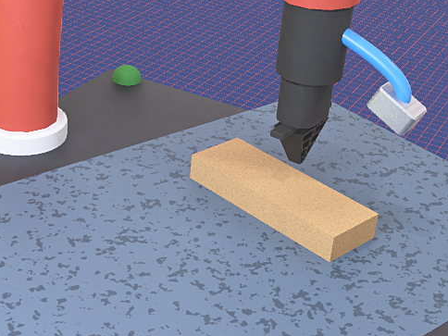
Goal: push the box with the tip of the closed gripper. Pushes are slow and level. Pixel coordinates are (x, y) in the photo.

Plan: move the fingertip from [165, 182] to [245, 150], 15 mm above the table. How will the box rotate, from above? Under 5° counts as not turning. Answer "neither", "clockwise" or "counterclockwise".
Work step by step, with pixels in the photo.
In the photo, it goes mostly right.
The center of mass is at [279, 194].
The push's line passes above the center of mass.
Pushing right, above the center of mass, turns it clockwise.
Answer: clockwise
